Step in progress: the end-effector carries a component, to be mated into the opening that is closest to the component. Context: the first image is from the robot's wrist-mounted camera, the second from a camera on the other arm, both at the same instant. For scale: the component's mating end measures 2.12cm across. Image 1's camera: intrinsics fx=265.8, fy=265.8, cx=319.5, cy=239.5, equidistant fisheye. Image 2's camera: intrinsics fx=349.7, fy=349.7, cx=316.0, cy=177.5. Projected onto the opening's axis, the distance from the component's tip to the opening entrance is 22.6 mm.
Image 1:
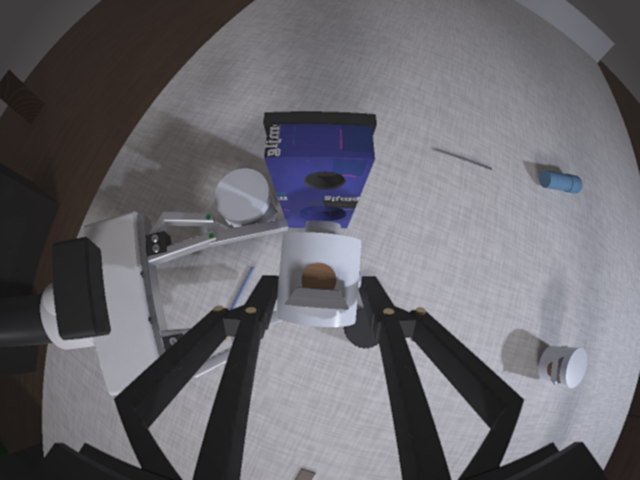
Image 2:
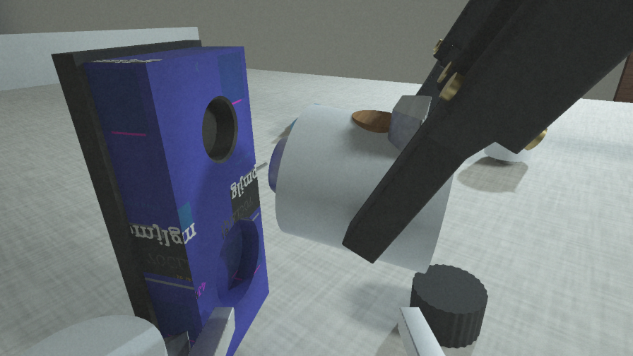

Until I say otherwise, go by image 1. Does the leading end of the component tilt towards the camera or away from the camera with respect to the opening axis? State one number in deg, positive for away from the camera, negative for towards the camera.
-6
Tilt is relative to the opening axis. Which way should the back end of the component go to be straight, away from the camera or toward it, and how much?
Toward the camera, 6 degrees.
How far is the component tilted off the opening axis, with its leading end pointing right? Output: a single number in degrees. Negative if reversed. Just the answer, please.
4
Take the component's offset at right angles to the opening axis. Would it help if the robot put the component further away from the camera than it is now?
No
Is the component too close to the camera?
No.
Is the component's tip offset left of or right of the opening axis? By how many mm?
left, 0.9 mm
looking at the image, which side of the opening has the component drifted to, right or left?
left
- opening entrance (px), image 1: (324, 181)
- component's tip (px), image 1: (323, 224)
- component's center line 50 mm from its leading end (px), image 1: (316, 309)
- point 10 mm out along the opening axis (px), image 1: (324, 197)
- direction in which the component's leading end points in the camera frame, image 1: [0.08, -0.99, 0.12]
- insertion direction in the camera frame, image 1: [0.01, -0.97, 0.23]
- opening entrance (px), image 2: (221, 130)
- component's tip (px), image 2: (281, 164)
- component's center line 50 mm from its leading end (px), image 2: (422, 197)
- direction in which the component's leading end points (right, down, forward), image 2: [-0.94, -0.22, 0.27]
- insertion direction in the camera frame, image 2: [-0.96, -0.10, 0.26]
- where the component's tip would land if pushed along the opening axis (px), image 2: (224, 159)
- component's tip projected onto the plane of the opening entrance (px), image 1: (323, 189)
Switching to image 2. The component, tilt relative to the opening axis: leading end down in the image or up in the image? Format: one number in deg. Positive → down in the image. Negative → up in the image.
-7
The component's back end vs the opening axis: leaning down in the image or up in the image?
down
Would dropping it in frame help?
No
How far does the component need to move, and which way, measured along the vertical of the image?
10.5 mm toward the top
